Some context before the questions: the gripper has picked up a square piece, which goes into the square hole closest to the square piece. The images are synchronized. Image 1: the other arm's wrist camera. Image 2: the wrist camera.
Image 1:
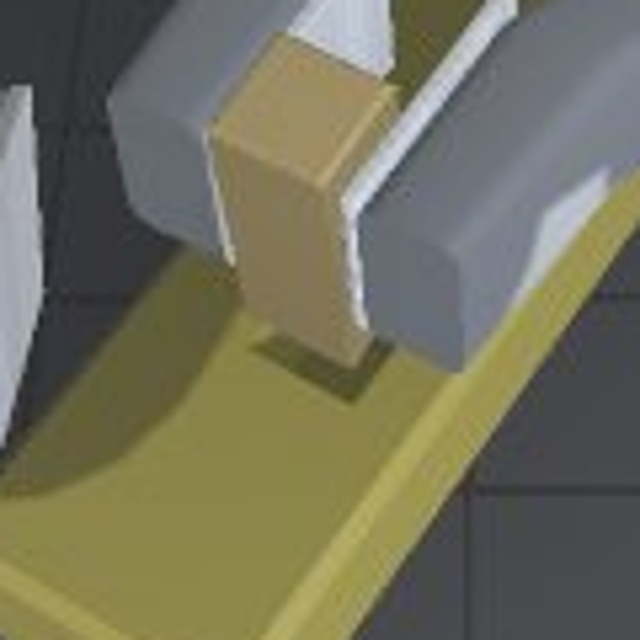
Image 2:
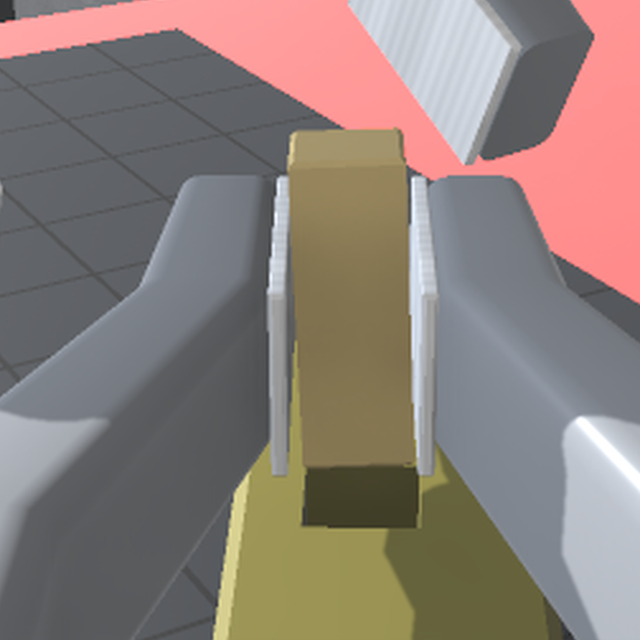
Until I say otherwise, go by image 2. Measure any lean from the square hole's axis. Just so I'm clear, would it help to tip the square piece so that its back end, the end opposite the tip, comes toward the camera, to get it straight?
Yes
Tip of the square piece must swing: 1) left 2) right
1
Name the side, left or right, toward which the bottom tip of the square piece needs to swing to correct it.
left
